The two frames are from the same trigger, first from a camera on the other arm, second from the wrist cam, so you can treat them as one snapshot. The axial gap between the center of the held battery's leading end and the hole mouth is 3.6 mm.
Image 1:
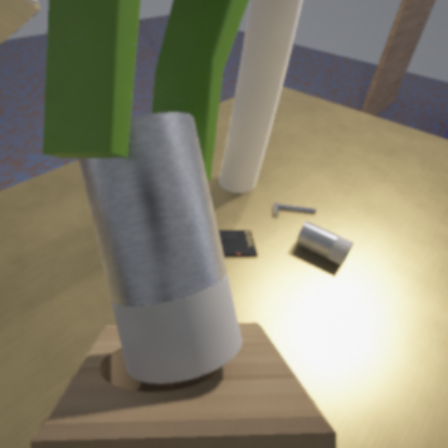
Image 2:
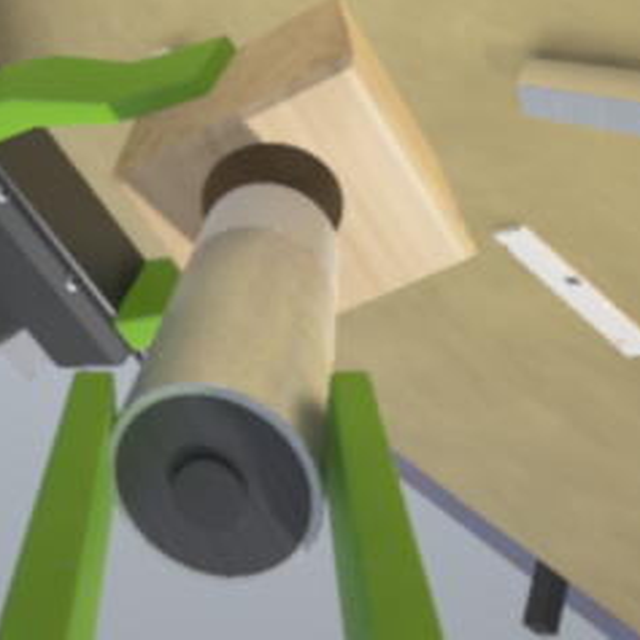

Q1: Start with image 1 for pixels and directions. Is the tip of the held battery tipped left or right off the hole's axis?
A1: Right
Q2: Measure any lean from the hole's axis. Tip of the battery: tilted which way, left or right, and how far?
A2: 11° to the right
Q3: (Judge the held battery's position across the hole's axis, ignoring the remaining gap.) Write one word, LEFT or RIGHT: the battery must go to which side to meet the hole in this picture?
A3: LEFT
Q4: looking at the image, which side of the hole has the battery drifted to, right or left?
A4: right
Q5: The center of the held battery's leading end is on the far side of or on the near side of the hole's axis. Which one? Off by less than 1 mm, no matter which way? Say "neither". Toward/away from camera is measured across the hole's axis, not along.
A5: Near side
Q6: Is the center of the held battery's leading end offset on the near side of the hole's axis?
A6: Yes
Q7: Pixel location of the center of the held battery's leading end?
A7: x=184, y=351
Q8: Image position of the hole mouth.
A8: x=160, y=361
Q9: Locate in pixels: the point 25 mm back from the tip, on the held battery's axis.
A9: x=160, y=242
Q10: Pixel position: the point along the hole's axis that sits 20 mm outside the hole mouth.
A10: x=158, y=275
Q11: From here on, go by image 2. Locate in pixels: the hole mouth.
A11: x=271, y=204
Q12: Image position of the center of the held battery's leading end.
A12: x=269, y=247
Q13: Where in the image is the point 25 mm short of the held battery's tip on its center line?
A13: x=247, y=338
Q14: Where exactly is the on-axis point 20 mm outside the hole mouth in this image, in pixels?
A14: x=271, y=282
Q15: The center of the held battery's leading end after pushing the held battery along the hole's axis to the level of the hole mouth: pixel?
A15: x=269, y=234
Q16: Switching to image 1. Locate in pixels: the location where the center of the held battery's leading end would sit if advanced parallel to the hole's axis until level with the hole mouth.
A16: x=184, y=368
